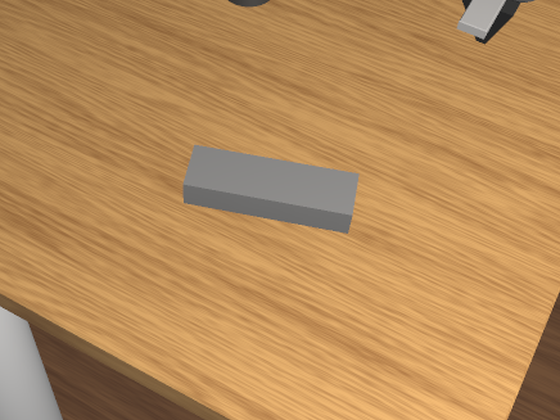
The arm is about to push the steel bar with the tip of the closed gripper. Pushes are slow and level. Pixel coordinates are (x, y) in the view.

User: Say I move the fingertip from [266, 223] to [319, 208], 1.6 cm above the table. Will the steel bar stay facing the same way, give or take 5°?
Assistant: No
